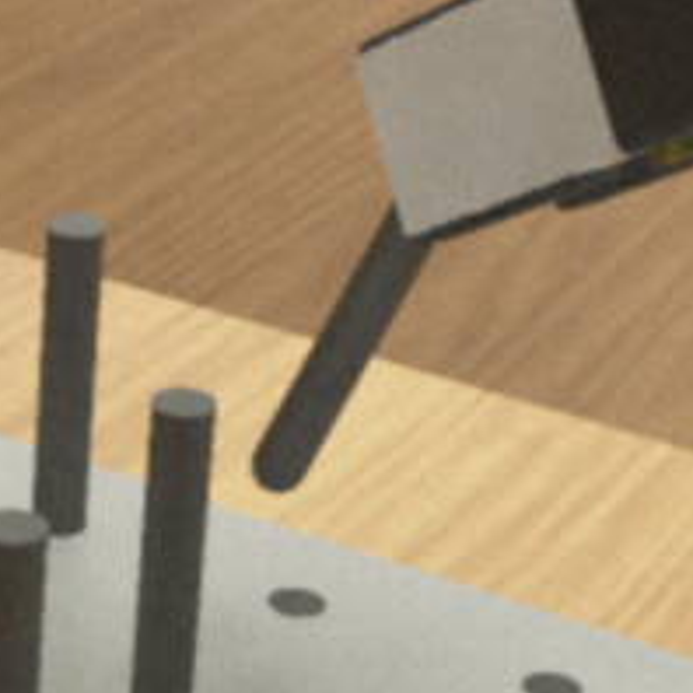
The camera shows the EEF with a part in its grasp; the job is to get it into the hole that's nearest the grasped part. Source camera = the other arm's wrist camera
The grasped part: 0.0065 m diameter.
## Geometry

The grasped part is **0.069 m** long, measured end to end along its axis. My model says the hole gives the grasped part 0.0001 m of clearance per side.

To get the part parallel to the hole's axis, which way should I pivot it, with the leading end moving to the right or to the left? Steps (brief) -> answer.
Leading end at [265, 490]
30 mm back along its center line: [397, 253]
If it were straight, that would be at [288, 240]
The difference has a component of 110.6 px to the right
At about 9.3 px/mm, that's 110.6 / 9.3 = 11.9 mm
Its tail end leans asin(11.9 / 30) = 23° that way, so its leading end points to the left
Answer: Right

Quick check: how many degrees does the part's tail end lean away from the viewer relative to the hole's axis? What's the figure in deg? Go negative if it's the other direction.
17

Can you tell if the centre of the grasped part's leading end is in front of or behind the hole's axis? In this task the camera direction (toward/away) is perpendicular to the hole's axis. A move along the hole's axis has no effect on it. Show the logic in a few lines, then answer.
Leading end at [265, 490], hole at [296, 602]
Gap along the axis ≈ 12.8 mm
Pushed straight in, it lands at [255, 591]
Its miss has a component of 7.6 px away from the viewer
Scale that way ≈ 4.45 px/mm
Offset = 7.6 / 4.45 = 1.7 mm
Answer: Behind
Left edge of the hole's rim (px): [266, 599]
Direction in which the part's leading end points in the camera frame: [-0.48, 0.87, 0.12]
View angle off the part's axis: 80°
